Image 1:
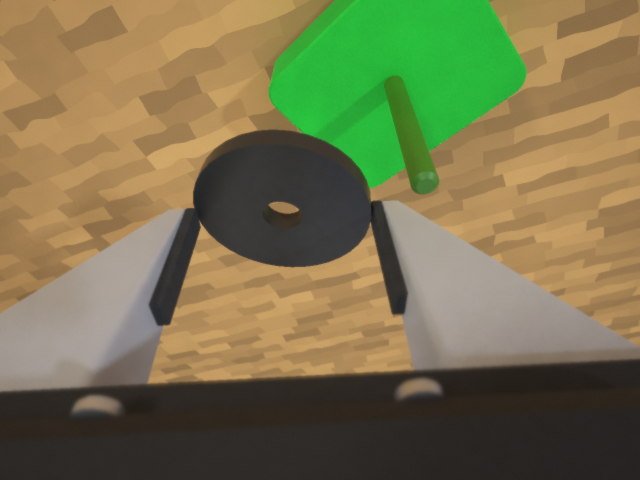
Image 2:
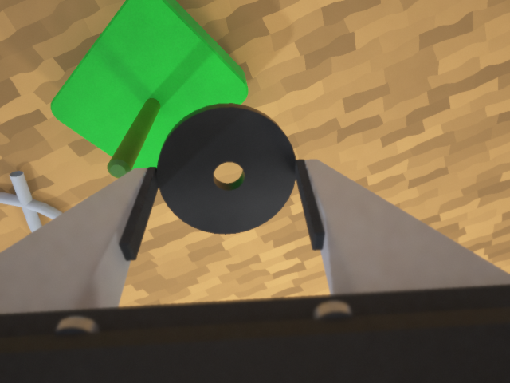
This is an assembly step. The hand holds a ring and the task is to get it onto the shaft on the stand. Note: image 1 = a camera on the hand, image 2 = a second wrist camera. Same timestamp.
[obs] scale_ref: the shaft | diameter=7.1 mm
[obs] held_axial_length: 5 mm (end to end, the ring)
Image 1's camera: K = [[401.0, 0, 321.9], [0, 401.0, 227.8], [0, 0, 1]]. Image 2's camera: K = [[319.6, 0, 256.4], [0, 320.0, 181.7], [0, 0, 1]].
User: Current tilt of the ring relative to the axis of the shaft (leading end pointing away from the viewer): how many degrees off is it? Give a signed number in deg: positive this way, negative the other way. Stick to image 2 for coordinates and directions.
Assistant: 7
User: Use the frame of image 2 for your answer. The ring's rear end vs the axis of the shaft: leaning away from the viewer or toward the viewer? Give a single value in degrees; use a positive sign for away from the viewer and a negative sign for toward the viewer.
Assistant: -7
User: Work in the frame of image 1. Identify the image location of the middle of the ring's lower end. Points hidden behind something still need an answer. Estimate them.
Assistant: (285, 200)
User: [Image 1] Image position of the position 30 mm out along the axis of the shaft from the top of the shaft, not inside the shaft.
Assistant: (455, 279)
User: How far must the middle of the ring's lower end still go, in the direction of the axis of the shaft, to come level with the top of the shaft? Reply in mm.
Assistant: 4.7 mm
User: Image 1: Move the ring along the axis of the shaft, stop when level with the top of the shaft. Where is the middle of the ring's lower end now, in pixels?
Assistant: (286, 188)
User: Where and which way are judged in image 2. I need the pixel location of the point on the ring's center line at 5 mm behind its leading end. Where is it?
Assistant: (229, 176)
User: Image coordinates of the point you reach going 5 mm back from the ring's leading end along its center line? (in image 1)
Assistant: (282, 215)
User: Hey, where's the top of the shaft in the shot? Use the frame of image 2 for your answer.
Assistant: (117, 171)
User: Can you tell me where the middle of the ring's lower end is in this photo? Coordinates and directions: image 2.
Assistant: (227, 169)
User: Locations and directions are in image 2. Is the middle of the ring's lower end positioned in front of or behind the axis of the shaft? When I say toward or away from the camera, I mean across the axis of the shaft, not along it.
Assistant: in front
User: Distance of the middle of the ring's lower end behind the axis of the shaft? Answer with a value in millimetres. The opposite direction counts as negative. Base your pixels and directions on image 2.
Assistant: -13.2
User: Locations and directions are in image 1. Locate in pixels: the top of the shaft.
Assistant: (425, 186)
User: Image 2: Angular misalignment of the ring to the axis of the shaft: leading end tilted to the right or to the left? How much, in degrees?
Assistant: 1° left
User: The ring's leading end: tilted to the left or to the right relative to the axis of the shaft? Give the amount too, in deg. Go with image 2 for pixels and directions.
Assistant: 1° left
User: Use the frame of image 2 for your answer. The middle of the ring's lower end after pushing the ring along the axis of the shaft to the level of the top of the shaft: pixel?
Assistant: (227, 162)
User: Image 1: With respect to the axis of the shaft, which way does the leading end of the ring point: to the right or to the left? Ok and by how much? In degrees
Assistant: 4° right
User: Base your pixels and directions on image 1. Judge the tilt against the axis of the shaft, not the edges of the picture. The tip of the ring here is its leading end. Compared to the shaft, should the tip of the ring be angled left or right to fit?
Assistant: Left.
